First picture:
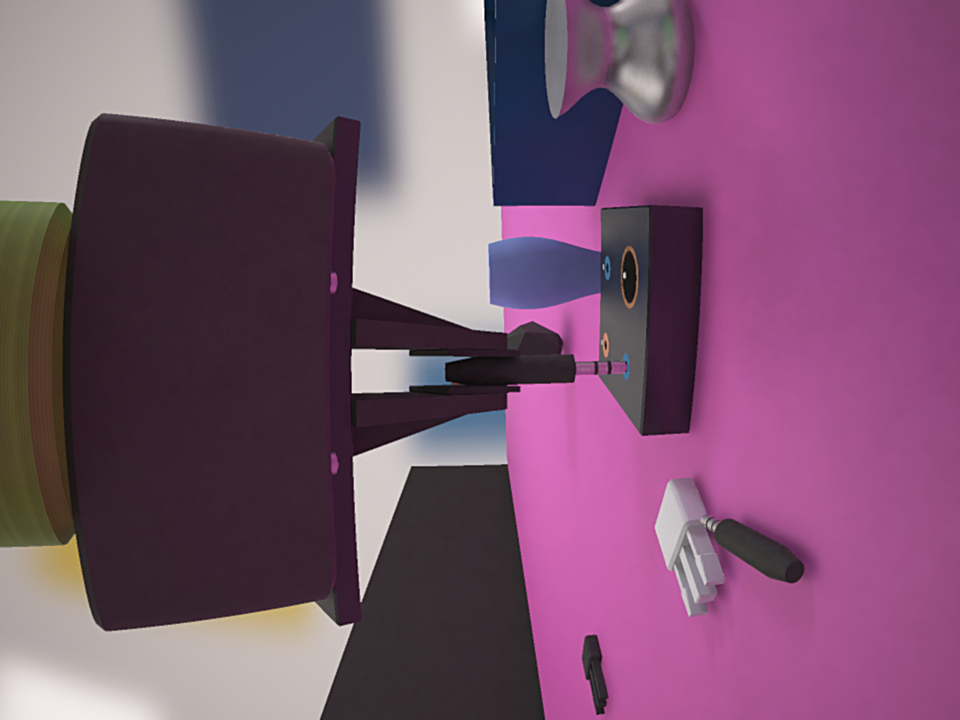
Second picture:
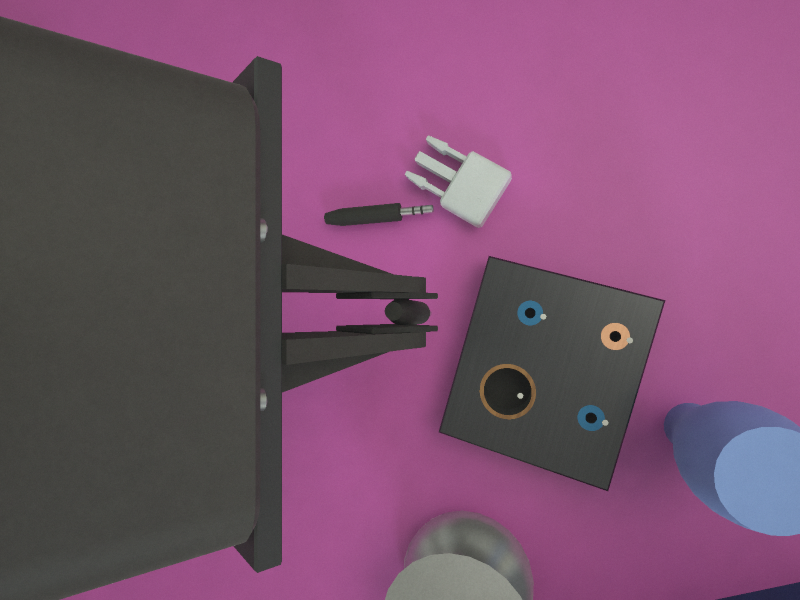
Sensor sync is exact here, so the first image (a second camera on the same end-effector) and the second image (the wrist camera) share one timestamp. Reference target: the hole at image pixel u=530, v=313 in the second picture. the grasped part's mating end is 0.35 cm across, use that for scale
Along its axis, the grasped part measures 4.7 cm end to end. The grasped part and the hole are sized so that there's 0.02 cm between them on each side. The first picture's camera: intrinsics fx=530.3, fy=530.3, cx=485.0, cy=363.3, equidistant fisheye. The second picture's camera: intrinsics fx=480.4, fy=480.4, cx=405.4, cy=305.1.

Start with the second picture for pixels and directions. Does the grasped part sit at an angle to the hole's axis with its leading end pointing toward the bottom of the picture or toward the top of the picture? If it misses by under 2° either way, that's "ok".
ok
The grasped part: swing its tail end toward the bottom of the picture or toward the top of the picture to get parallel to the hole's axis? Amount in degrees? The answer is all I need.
0.0°
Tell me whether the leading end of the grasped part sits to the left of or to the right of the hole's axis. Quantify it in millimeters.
35.8 mm left
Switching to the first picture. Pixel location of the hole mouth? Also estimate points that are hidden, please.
(626, 366)
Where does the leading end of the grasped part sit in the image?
(625, 367)
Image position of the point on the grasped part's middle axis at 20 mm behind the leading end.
(550, 369)
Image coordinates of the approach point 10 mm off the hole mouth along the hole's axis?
(596, 367)
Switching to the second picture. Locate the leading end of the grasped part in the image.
(427, 313)
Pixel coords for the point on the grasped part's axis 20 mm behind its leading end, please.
(415, 312)
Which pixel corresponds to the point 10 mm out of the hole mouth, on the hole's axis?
(530, 312)
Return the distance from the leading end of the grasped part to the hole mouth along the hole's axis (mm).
10.0
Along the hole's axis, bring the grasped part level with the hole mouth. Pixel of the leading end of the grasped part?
(432, 313)
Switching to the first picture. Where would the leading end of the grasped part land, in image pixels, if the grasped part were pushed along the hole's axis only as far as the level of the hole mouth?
(661, 365)
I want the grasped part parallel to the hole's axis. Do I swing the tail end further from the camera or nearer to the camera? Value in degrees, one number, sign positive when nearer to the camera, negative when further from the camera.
0.2
